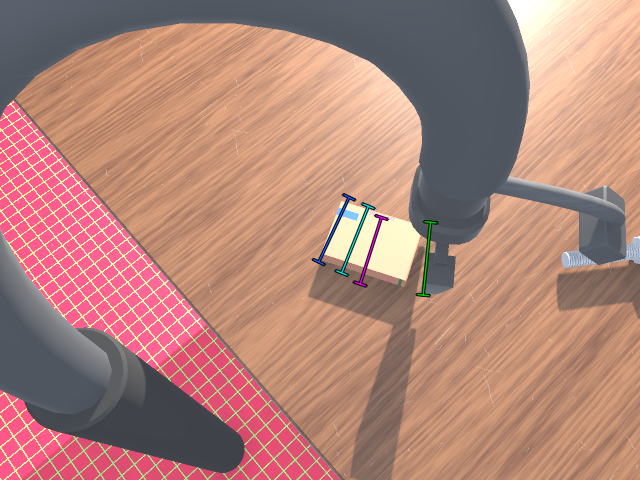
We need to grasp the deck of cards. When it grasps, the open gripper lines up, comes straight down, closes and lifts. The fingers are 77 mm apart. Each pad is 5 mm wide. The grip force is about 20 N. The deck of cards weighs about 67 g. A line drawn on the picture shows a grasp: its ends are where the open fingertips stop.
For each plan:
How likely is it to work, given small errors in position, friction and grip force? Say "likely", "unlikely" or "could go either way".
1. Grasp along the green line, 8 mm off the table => unlikely
